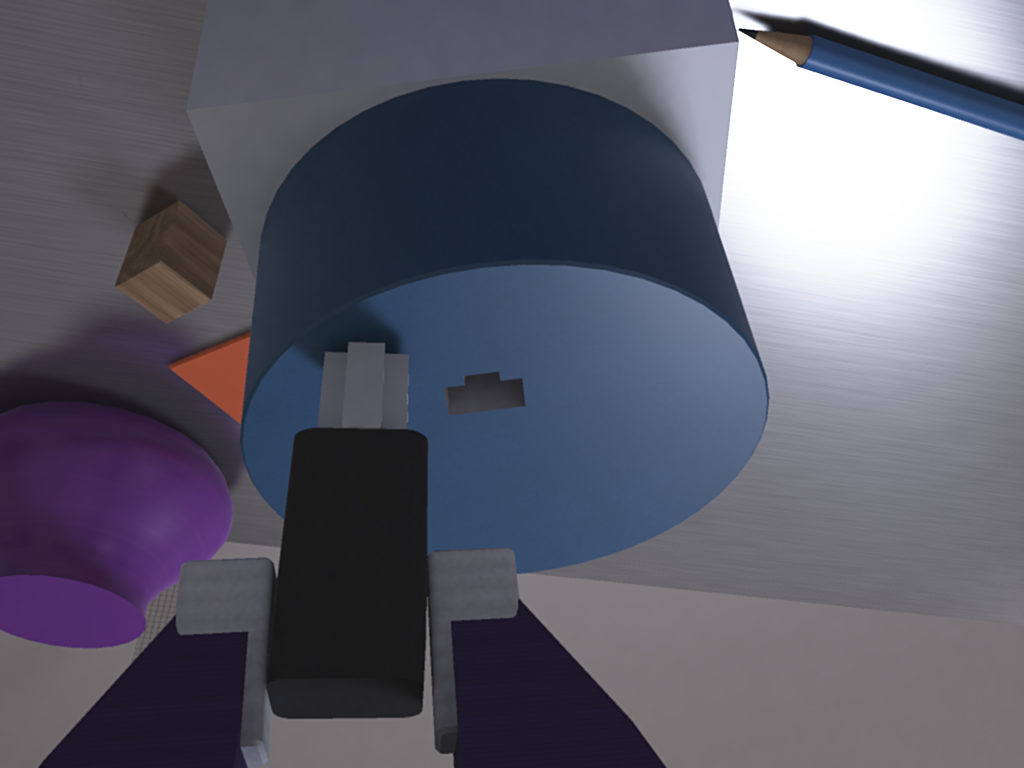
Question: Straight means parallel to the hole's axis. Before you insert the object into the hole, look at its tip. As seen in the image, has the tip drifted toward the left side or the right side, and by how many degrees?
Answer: The right side, 2 degrees
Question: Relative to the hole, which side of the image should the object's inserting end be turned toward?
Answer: Left
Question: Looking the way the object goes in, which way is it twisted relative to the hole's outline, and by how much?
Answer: Clockwise, 10°
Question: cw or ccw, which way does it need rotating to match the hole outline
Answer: ccw
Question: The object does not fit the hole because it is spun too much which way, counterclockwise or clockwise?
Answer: clockwise
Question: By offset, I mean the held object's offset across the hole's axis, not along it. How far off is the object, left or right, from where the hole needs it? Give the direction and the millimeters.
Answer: 17 mm left
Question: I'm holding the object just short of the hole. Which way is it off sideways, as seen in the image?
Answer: Left.
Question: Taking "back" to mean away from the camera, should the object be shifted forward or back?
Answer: back
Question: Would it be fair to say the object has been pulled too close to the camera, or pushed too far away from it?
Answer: pulled
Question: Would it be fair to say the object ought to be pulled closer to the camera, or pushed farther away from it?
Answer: pushed
